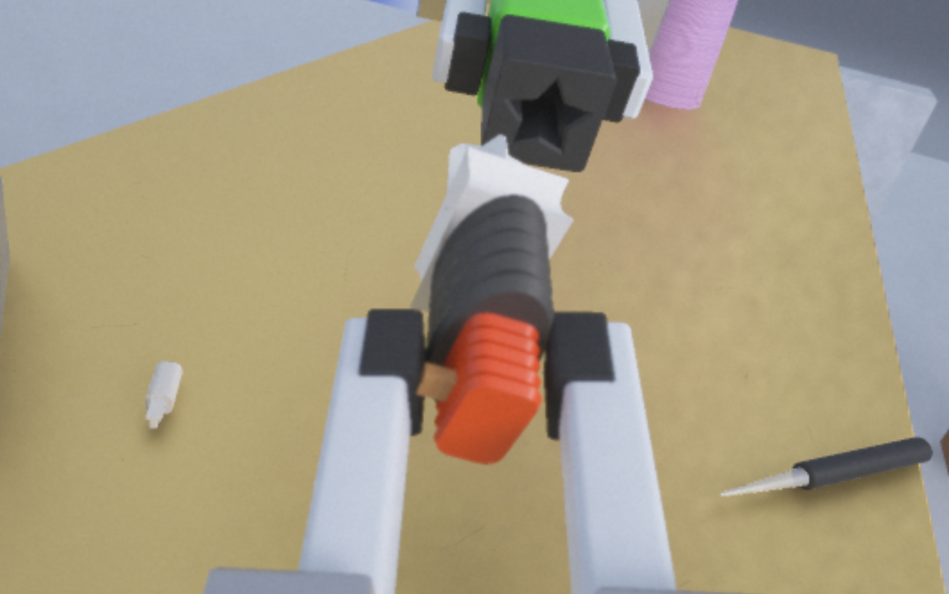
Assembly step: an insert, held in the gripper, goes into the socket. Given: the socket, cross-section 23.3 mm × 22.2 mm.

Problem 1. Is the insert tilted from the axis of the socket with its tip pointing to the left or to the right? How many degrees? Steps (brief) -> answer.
Tip at (487, 161)
50 mm back along its center line: (486, 294)
If it were straight, that would be at (485, 296)
The difference has a component of 0.8 px to the right
At about 4.69 px/mm, that's 0.8 / 4.69 = 0.2 mm
Its rear end leans asin(0.2 / 50) = 0° that way
=> 0°

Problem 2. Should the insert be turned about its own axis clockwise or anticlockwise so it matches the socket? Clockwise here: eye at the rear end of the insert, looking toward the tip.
anticlockwise

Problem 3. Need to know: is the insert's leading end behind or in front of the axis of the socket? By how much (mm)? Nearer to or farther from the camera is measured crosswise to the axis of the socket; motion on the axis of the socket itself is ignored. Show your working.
Tip at (487, 161), socket at (545, 119)
Gap along the axis ≈ 27.2 mm
Pushed straight in, it lands at (487, 105)
Its miss has a component of 17.3 px toward the viewer
Scale that way ≈ 2.99 px/mm
Offset = 17.3 / 2.99 = 5.8 mm
=> in front, 5.8 mm

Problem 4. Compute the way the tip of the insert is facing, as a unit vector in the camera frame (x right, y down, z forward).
[0.08, -0.67, 0.74]

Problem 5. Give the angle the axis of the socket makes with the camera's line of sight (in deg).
32°
